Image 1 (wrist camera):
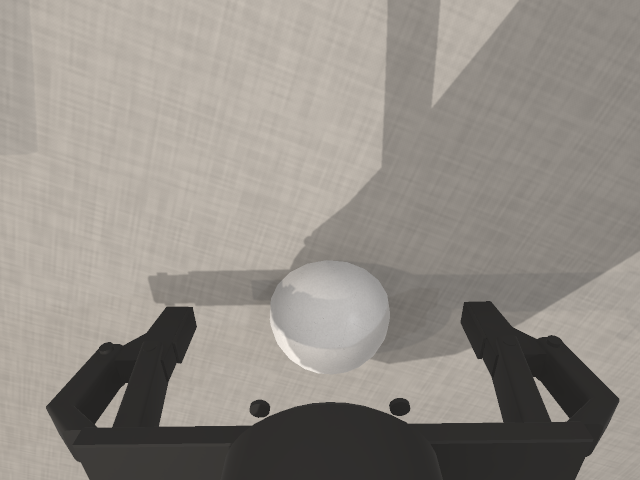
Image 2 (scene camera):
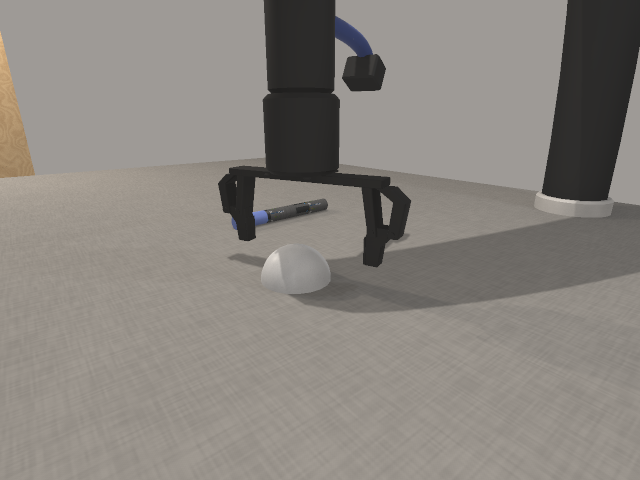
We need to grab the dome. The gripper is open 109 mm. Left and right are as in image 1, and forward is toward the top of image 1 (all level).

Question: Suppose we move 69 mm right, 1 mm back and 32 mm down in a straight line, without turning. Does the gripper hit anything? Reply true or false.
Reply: true
